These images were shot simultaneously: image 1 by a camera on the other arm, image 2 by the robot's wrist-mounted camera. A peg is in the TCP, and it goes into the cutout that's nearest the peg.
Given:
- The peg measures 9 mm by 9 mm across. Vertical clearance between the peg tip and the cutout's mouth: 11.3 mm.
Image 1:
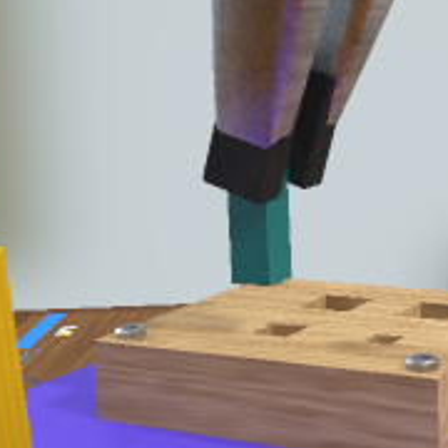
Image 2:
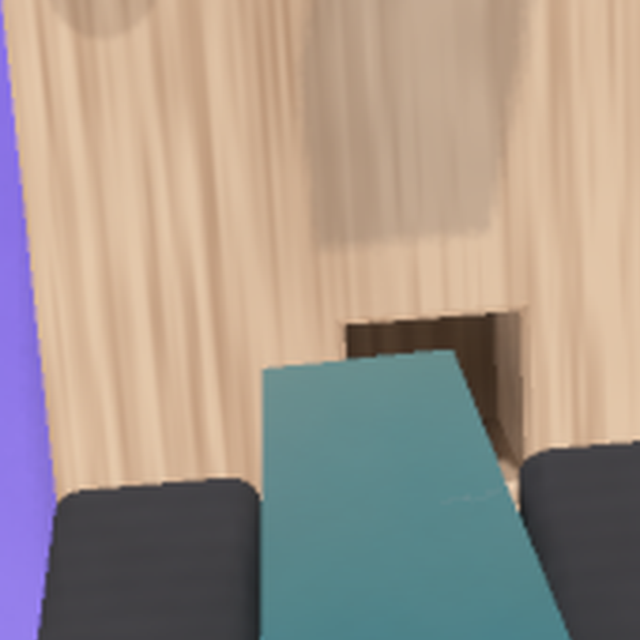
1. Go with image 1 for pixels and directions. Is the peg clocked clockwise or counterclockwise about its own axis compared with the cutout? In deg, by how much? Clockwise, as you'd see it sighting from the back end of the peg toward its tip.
counterclockwise, 1.3°
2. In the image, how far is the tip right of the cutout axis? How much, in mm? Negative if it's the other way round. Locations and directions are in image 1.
-3.0
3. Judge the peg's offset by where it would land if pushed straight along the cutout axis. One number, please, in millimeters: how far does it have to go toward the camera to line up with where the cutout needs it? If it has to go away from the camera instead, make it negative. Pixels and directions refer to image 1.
-3.2 mm
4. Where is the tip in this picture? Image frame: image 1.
(262, 280)
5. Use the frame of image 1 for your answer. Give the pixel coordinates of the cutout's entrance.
(278, 329)
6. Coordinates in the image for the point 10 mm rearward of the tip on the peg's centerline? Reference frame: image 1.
(259, 232)
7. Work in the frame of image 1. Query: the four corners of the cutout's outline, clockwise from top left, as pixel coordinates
(248, 332), (271, 322), (308, 325), (285, 336)
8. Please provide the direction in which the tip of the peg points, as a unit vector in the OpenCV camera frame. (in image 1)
[0.04, 0.99, 0.10]
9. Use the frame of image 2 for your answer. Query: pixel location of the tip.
(364, 450)
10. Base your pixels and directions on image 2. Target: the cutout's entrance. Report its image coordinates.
(436, 405)
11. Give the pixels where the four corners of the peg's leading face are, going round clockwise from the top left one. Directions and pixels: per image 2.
(262, 368), (452, 349), (464, 530), (279, 548)
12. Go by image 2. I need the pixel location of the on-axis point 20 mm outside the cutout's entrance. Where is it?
(470, 507)
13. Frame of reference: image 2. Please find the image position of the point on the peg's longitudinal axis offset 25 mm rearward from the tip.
(393, 616)
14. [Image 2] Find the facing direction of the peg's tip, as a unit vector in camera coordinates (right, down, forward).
[0.06, -0.34, 0.94]
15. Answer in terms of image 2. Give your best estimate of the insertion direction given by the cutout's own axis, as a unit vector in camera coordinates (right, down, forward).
[0.06, -0.34, 0.94]
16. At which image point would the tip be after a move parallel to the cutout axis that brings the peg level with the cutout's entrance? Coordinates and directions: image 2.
(355, 398)
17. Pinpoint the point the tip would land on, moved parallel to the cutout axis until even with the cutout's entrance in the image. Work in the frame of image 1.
(264, 333)
